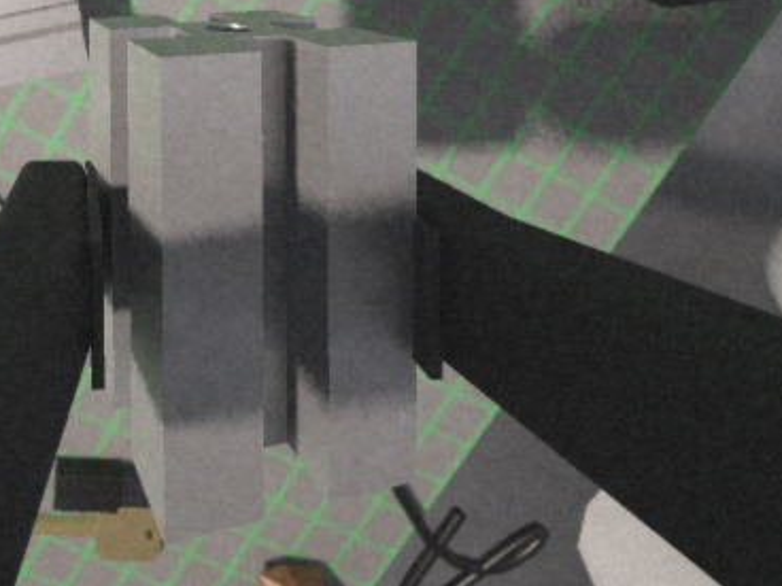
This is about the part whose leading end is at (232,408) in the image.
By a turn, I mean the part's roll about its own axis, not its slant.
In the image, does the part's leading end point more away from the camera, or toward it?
Away

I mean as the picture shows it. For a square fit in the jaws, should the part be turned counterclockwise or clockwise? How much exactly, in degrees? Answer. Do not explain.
12° clockwise

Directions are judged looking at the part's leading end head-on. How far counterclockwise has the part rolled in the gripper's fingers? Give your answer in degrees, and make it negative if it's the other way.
-12

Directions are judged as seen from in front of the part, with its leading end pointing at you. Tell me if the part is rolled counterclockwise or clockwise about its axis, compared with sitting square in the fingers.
Clockwise
